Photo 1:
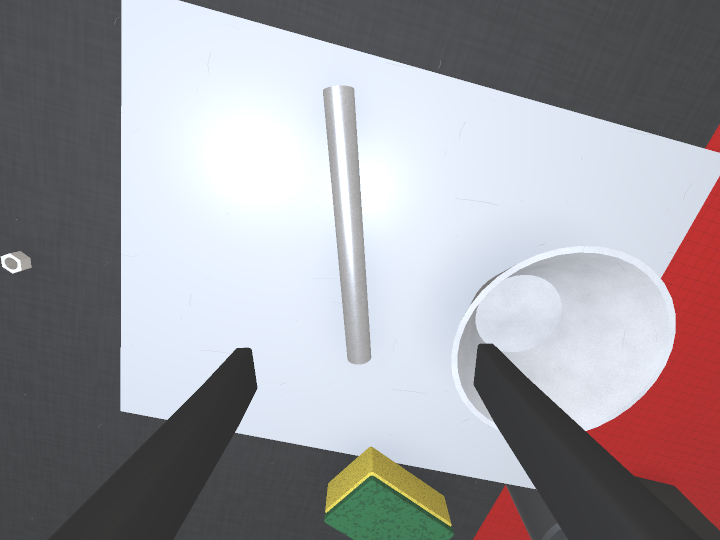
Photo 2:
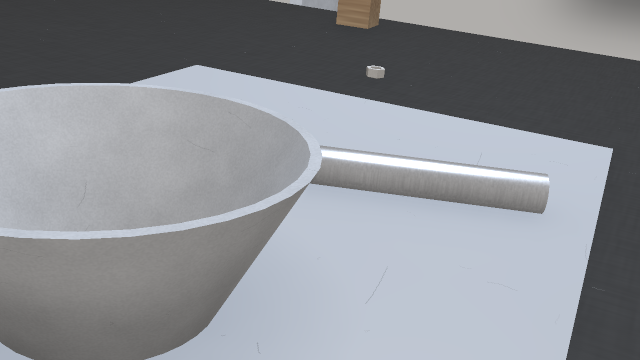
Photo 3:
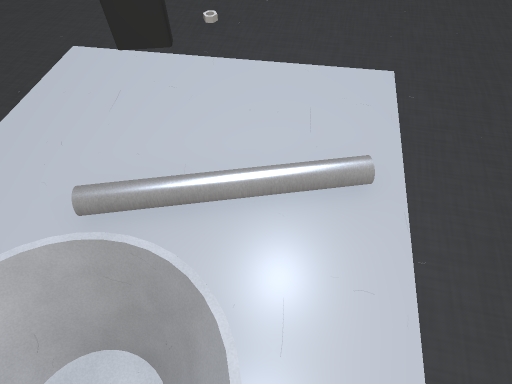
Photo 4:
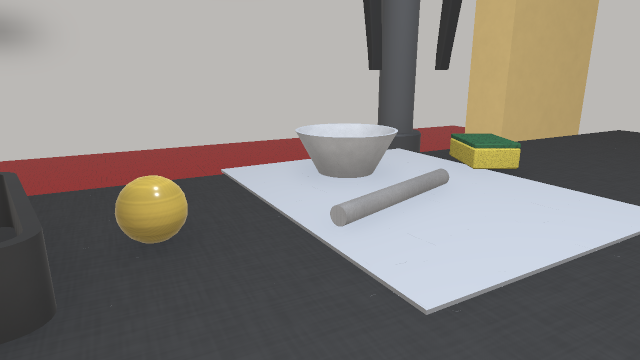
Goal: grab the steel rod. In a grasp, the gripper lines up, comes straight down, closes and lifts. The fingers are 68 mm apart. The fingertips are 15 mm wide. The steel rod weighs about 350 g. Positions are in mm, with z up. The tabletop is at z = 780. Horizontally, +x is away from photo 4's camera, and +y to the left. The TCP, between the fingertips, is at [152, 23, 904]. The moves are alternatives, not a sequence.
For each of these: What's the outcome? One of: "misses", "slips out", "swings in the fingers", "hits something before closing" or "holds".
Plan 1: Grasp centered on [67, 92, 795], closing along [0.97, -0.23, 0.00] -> slips out
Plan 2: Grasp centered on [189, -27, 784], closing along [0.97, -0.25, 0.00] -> slips out
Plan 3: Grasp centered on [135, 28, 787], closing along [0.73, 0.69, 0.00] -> holds
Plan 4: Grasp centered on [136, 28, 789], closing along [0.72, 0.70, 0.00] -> holds
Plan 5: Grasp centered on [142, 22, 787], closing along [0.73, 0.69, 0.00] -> holds
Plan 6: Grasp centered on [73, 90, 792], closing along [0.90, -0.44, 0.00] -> hits something before closing
